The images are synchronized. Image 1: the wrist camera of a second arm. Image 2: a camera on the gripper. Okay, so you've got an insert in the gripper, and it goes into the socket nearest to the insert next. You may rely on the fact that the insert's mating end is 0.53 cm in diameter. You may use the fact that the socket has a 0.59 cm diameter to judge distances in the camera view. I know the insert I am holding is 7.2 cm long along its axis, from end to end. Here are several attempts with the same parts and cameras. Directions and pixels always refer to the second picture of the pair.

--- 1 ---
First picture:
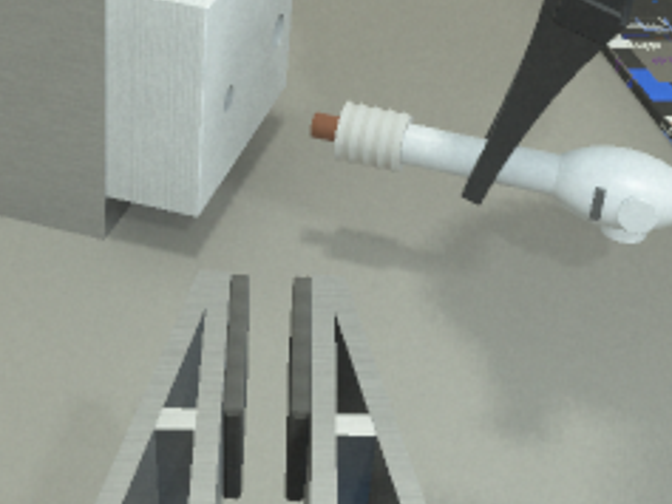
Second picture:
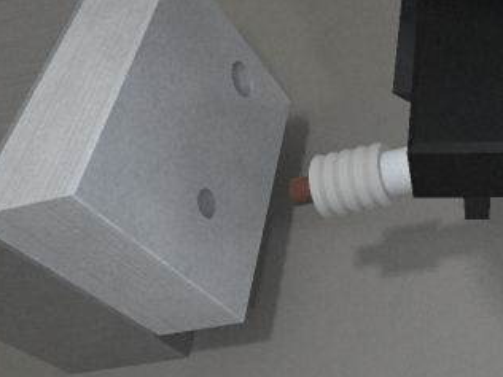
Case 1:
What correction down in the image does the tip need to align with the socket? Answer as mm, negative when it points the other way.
-1.3
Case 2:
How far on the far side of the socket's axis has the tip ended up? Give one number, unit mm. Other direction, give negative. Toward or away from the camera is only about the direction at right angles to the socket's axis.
+1.1
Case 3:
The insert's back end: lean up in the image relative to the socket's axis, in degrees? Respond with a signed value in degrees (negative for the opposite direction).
0.0
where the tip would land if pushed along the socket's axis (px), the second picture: x=212, y=209
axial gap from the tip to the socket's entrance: 18.1 mm

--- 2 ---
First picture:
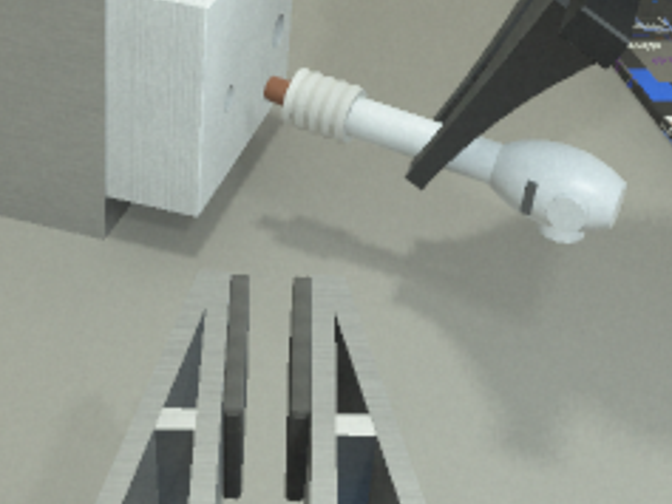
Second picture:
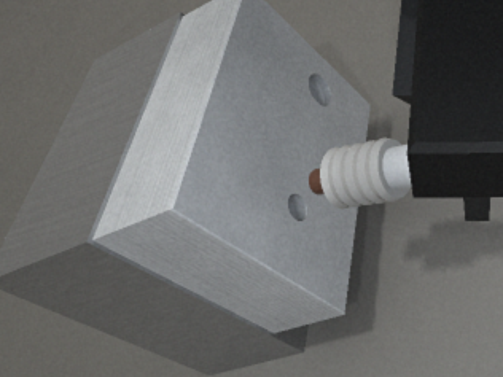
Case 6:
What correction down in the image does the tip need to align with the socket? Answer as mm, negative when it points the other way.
+3.5
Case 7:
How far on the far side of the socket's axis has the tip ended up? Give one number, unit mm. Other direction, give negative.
-1.8
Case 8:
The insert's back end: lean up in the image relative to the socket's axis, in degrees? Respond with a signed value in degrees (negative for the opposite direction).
-8.5
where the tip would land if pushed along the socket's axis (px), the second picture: x=286, y=193
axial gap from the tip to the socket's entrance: 8.0 mm

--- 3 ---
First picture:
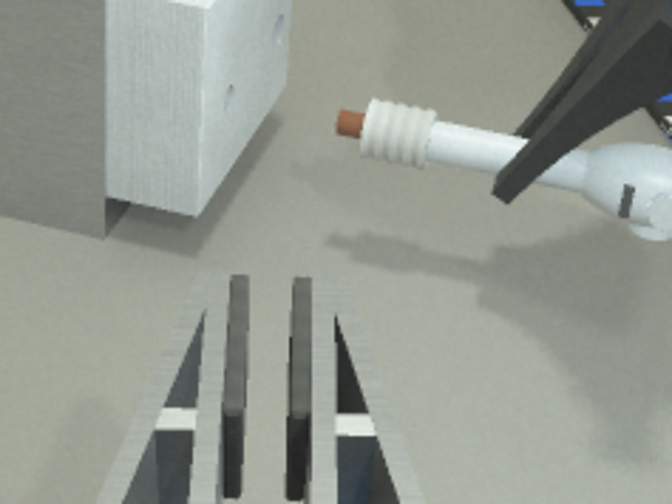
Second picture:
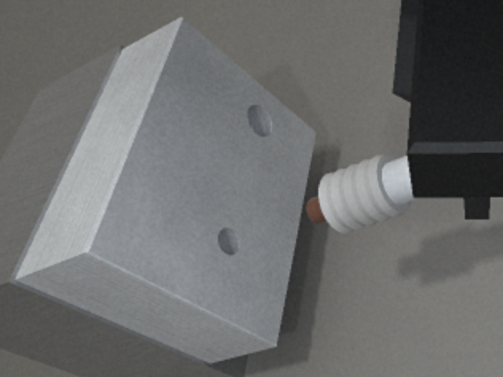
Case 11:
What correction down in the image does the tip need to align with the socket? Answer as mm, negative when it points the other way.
0.0
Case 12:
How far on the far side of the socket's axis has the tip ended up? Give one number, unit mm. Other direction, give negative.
0.0
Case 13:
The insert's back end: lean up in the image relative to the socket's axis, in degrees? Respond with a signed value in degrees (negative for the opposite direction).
0.0
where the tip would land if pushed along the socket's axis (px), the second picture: x=229, y=241
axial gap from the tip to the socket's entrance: 23.2 mm

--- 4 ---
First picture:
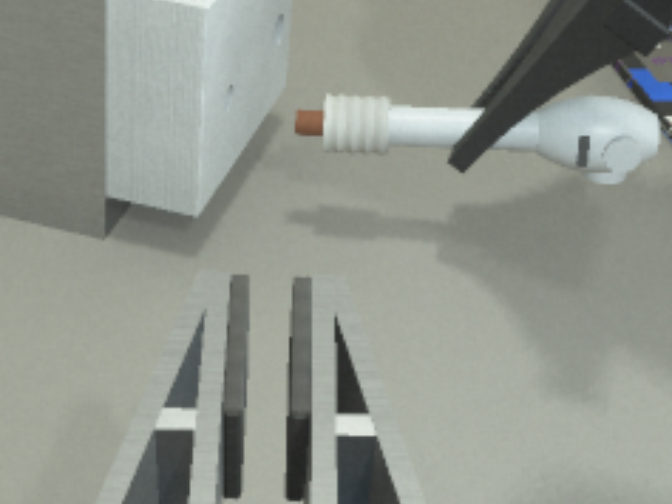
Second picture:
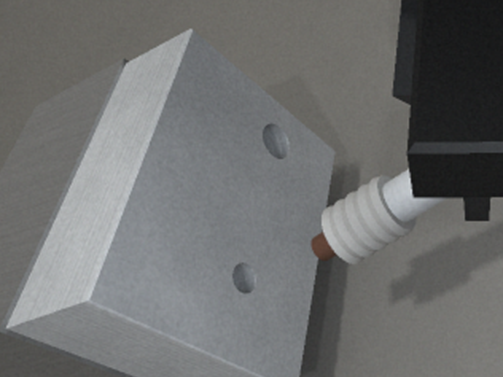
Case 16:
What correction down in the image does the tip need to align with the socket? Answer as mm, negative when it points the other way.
+0.9
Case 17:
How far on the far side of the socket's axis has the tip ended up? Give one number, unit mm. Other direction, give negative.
+7.2
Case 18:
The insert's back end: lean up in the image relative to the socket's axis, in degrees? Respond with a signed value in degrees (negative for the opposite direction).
+11.7
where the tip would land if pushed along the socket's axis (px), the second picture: x=268, y=265
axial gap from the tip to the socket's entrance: 13.1 mm

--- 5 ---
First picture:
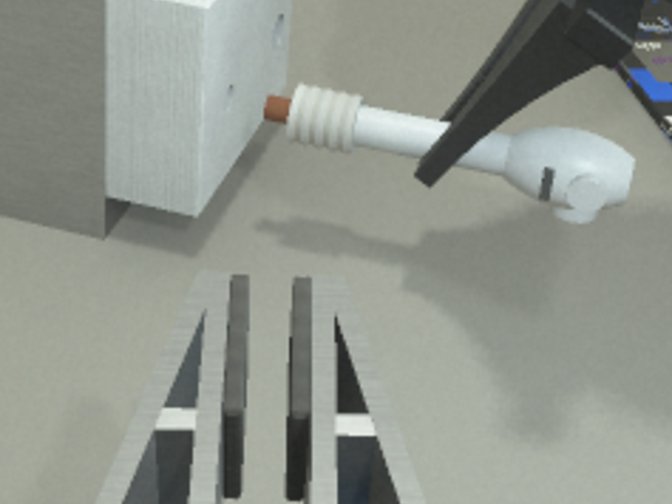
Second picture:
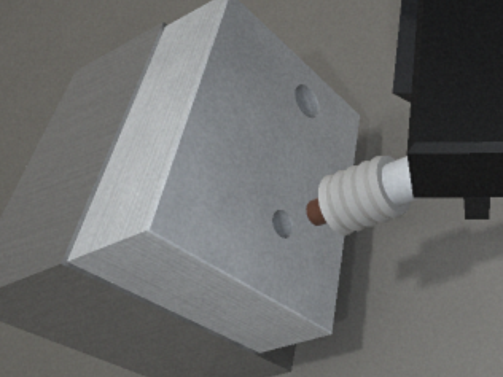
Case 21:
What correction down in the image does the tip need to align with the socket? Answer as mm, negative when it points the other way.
-0.1
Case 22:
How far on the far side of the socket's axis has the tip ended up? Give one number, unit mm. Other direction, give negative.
-0.2
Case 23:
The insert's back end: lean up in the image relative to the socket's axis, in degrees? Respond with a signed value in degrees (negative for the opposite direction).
+0.3
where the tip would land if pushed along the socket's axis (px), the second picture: x=282, y=224
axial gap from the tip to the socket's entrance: 8.2 mm

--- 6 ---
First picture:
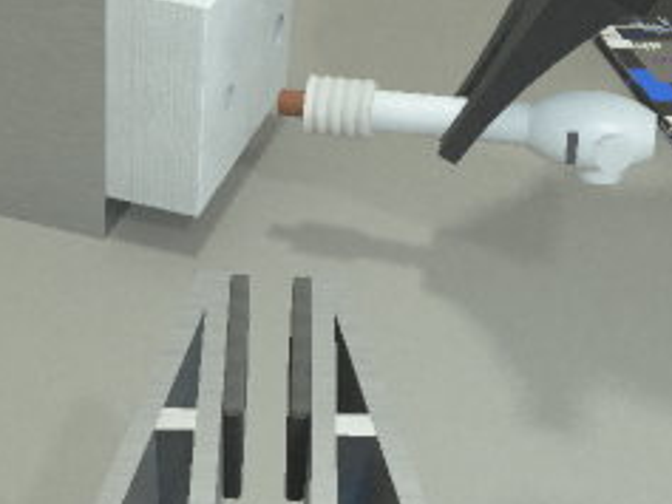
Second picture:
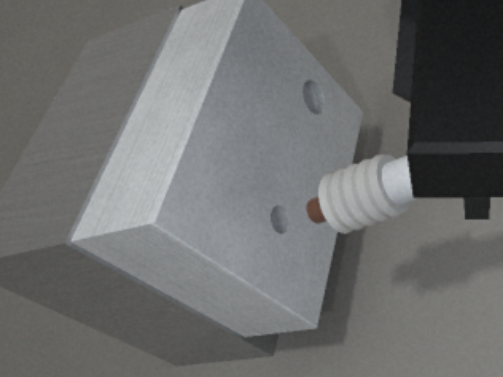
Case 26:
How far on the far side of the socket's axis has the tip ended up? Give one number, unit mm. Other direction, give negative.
-3.1
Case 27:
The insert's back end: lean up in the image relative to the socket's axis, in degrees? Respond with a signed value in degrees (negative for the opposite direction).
+6.4
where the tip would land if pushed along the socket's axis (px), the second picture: x=270, y=220
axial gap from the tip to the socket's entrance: 11.2 mm
